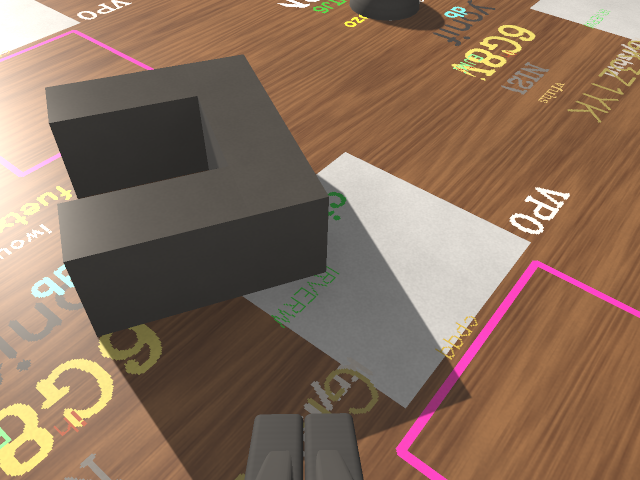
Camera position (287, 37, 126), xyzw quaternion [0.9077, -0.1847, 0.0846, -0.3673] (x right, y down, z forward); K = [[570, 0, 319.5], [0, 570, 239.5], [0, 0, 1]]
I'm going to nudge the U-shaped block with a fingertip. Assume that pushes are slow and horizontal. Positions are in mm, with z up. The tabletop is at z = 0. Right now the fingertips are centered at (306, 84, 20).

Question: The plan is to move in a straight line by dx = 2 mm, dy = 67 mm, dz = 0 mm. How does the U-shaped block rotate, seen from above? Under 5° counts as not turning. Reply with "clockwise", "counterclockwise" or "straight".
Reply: straight
